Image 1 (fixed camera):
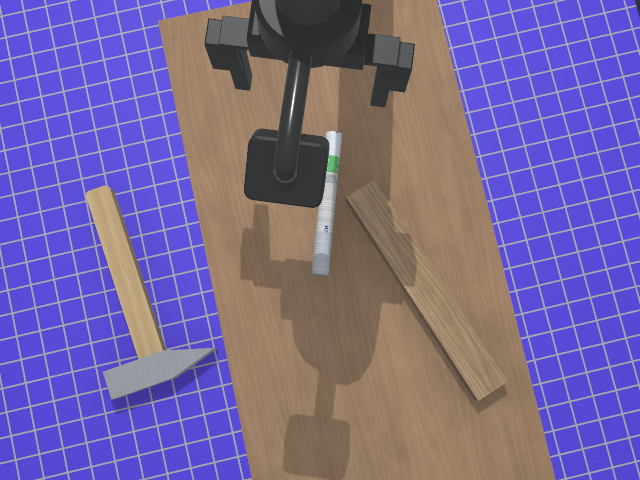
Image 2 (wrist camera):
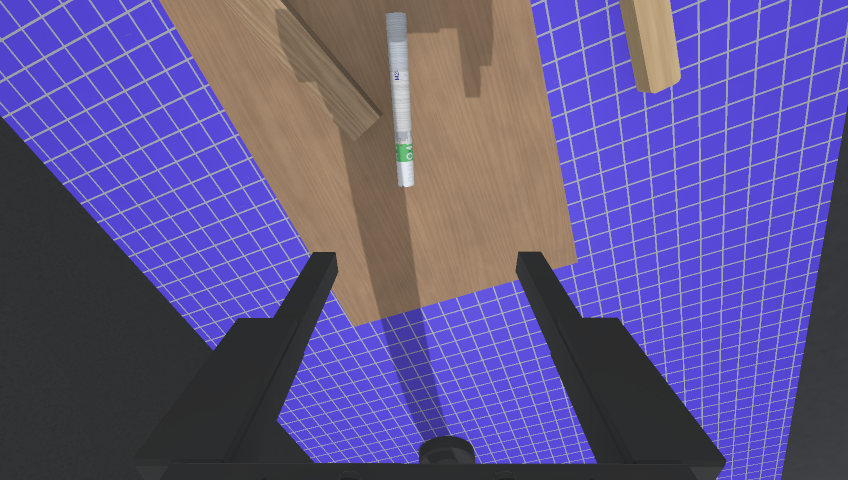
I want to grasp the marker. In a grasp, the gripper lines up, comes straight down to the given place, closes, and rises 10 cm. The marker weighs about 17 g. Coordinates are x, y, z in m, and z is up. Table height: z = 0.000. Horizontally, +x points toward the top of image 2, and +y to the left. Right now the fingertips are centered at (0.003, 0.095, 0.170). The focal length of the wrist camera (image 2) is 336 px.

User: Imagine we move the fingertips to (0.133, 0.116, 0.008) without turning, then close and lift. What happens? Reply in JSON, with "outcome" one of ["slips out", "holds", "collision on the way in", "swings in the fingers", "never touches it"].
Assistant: {"outcome": "holds"}

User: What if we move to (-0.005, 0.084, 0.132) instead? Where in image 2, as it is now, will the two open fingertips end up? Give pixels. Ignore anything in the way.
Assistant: (369, 243) and (518, 242)

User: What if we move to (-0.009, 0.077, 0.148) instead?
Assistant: (376, 259) and (534, 258)
